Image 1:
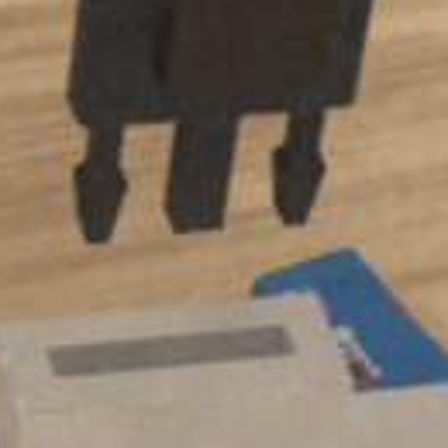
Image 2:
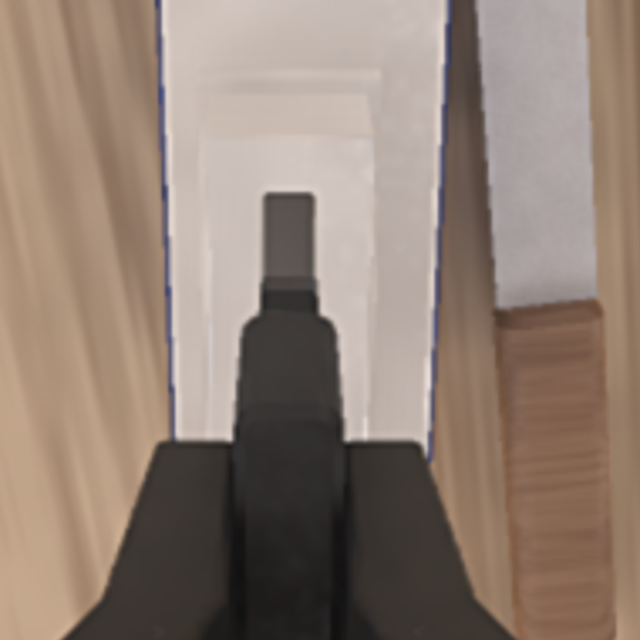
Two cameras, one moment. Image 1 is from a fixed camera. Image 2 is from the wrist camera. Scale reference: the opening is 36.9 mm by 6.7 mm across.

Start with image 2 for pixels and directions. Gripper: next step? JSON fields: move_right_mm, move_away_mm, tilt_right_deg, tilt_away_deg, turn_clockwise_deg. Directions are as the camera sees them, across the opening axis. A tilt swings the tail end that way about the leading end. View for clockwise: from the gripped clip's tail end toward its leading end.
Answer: {"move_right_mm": 0.0, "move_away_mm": 0.0, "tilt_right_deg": 0, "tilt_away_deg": 0, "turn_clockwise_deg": 0}
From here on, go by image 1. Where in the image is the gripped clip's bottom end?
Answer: (191, 221)
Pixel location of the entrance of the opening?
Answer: (171, 351)
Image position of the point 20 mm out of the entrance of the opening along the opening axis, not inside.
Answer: (187, 248)
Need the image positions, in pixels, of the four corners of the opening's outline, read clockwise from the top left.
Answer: (44, 348), (285, 324), (298, 354), (55, 379)
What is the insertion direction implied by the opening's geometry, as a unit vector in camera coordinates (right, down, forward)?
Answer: [-0.08, 0.73, 0.67]
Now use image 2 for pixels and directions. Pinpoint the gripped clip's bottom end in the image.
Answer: (289, 418)
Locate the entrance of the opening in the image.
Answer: (289, 338)
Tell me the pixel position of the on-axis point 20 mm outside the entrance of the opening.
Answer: (289, 400)
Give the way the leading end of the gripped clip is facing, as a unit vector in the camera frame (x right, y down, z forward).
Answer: [0.00, -0.44, 0.90]
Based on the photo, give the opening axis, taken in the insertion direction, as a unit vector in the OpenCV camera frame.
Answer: [0.00, -0.44, 0.90]
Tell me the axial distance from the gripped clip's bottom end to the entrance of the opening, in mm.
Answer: 25.1
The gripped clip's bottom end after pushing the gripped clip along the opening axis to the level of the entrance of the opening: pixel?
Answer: (289, 338)
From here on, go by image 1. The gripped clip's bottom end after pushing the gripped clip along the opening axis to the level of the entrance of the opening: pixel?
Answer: (171, 351)
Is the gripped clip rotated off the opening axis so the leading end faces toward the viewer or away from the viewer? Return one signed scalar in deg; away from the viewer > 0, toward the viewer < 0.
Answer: 0.0
